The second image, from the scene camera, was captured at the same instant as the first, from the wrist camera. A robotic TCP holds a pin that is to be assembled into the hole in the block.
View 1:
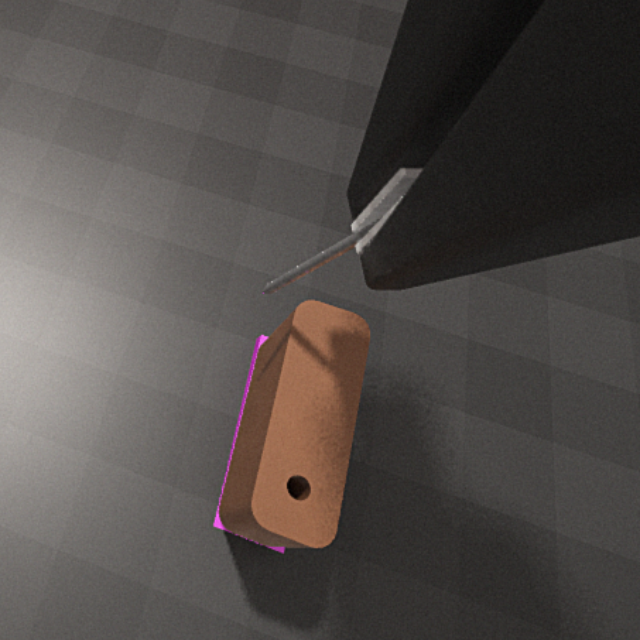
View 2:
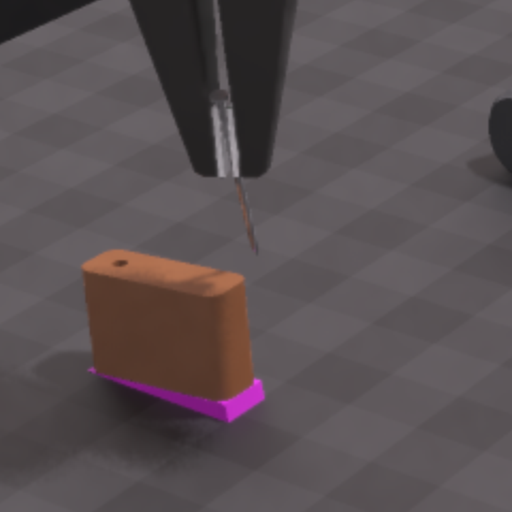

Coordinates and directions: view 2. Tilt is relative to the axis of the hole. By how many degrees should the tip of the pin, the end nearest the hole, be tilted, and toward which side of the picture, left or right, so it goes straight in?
7° to the left
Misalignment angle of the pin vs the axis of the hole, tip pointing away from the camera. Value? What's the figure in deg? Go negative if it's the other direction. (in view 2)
17
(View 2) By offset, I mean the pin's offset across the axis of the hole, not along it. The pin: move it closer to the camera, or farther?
Farther
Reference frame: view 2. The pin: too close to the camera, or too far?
Too close
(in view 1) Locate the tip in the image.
(262, 292)
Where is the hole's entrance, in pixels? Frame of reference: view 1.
(298, 487)
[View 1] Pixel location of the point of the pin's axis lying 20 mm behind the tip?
(324, 257)
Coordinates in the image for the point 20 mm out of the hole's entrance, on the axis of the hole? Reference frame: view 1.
(339, 478)
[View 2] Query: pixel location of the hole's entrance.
(120, 263)
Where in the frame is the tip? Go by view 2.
(256, 255)
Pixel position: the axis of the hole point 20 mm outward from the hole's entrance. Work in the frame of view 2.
(111, 192)
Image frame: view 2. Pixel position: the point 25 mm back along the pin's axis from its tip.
(238, 180)
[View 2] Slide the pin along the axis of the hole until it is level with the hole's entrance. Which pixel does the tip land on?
(257, 263)
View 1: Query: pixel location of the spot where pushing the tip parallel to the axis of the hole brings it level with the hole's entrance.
(259, 296)
